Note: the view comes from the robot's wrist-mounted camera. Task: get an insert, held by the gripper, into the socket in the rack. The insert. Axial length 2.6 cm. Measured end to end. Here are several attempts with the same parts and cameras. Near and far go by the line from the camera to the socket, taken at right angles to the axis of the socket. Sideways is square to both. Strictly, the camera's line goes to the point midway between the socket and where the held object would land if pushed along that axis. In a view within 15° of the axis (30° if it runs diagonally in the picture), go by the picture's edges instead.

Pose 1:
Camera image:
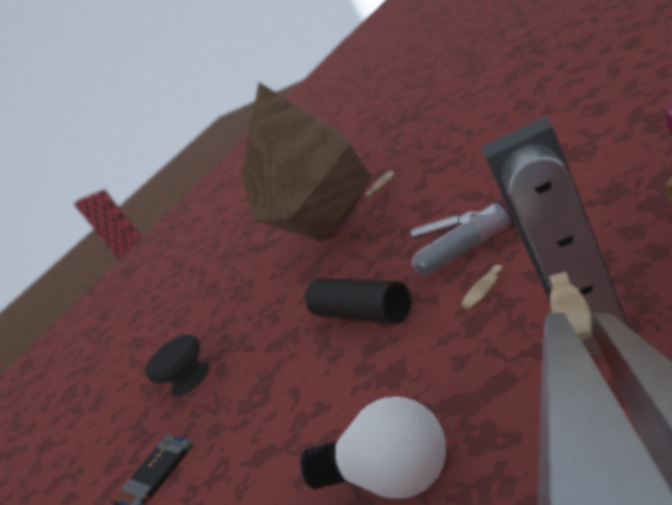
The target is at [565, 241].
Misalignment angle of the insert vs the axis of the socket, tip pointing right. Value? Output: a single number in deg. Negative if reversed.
+4.4
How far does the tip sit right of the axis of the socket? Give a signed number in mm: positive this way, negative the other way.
-6.4

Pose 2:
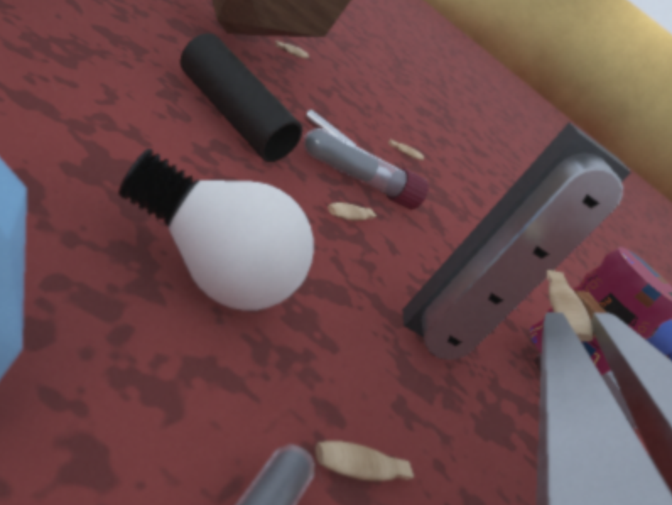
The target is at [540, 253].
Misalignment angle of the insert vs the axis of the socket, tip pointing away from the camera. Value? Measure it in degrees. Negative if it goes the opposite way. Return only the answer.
-3.3
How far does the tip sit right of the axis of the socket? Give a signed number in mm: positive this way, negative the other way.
+0.6
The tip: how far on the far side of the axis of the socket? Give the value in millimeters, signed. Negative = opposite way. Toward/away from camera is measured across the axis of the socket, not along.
+1.4

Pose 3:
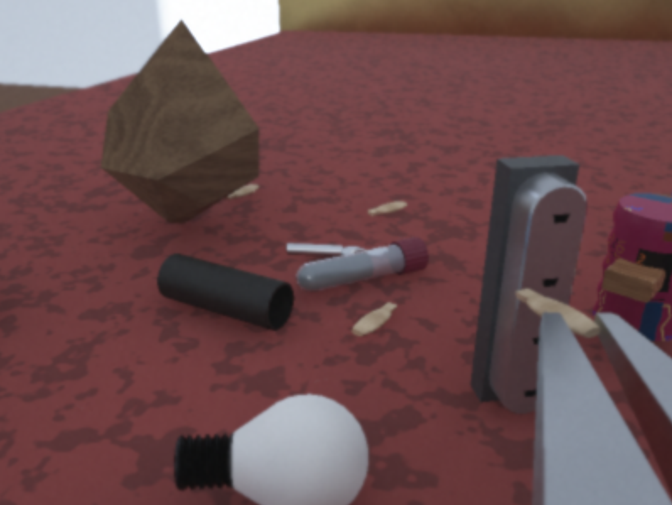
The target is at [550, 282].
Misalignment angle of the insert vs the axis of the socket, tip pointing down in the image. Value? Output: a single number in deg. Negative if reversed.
+12.7
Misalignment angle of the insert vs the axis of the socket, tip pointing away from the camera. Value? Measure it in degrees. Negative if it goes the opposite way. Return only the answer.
-6.4
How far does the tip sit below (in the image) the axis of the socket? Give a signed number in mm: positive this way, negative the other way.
+7.5
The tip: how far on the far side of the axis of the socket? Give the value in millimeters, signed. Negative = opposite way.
-7.7

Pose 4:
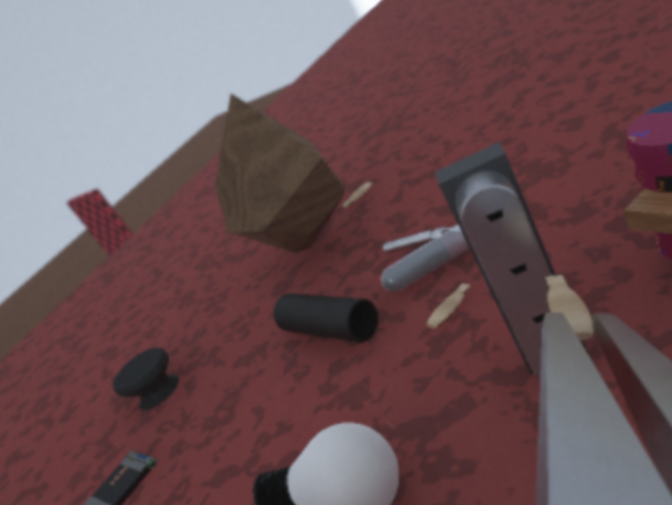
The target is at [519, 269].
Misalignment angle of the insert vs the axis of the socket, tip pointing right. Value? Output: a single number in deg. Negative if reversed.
+0.4
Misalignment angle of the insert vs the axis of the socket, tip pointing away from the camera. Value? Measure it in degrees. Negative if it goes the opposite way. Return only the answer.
-0.2
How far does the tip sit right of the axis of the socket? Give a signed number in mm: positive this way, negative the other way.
+7.2

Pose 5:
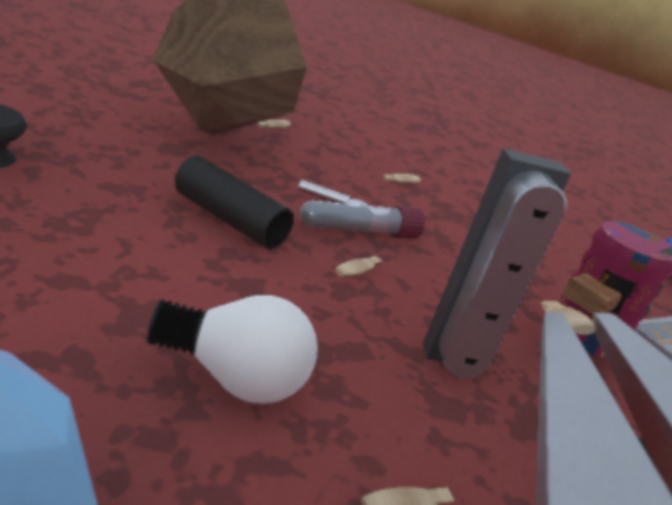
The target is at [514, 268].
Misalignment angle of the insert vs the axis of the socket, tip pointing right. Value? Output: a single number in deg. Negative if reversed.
-9.2
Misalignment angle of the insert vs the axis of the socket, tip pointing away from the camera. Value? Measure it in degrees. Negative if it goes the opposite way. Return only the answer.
+19.2
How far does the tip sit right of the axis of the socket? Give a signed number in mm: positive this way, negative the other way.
+3.0
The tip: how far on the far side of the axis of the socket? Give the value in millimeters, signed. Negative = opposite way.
-2.7

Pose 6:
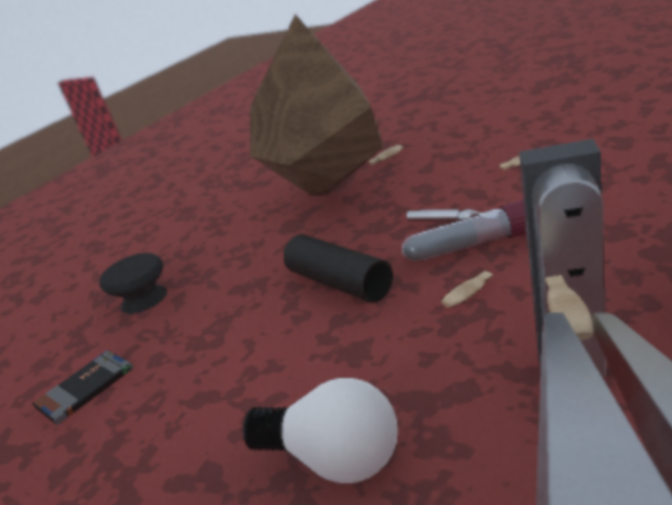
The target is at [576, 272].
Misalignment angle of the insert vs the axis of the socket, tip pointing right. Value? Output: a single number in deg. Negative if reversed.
-5.8
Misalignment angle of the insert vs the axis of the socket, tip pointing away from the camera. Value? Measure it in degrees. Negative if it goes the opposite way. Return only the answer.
+0.2
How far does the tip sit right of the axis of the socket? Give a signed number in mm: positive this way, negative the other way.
-6.4
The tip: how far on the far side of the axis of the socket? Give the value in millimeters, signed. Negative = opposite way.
-5.0

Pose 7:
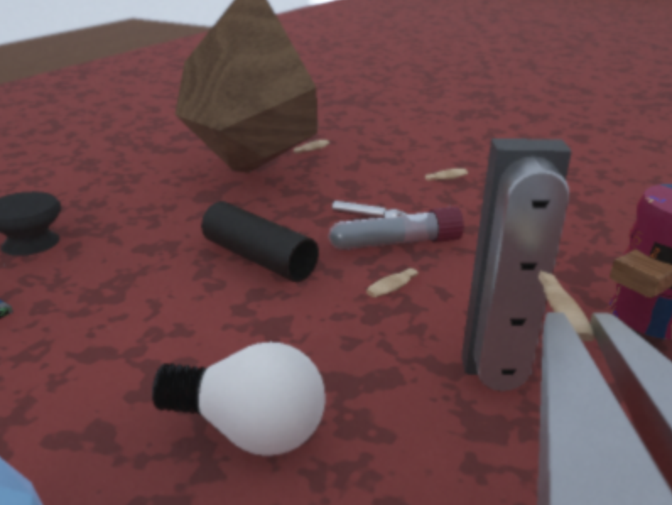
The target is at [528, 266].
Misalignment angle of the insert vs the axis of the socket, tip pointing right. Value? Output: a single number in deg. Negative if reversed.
-5.0
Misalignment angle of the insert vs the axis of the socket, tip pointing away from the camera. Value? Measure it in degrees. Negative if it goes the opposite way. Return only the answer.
-6.9
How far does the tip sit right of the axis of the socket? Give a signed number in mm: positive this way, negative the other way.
+2.9
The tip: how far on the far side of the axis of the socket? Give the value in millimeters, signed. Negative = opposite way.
-0.4

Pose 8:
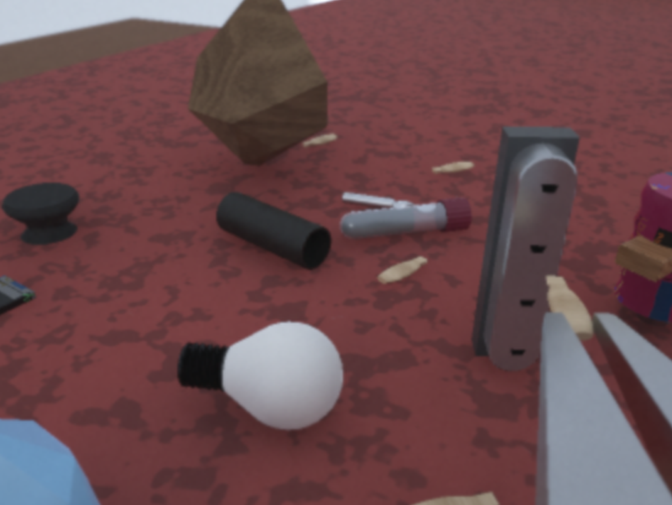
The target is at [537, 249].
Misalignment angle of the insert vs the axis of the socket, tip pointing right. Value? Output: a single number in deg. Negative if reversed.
0.0
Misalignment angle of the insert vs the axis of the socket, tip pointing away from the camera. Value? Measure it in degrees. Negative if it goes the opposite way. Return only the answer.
0.0
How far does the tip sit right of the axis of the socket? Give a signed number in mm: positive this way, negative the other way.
0.0
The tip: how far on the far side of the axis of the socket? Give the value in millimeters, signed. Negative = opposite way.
0.0
